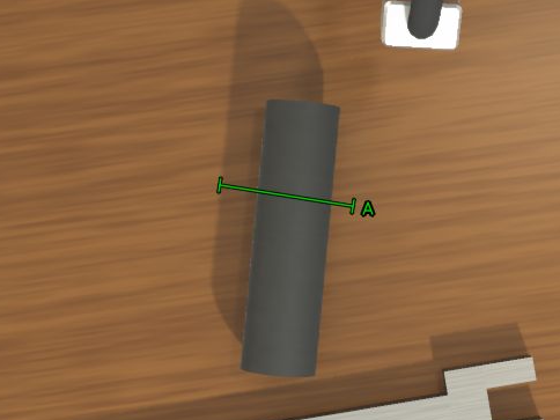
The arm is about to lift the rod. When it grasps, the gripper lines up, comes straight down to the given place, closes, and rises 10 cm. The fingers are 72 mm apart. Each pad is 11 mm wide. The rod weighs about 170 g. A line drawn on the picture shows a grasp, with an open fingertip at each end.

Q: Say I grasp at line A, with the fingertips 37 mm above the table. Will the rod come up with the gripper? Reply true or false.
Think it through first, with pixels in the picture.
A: Open fingertips: [219, 185] and [353, 206]
Way in: clear.
The fingers overlap it by 4 mm from their tips.
They meet a corner or a slope.
That's too steep for friction to hold.
Answer: false
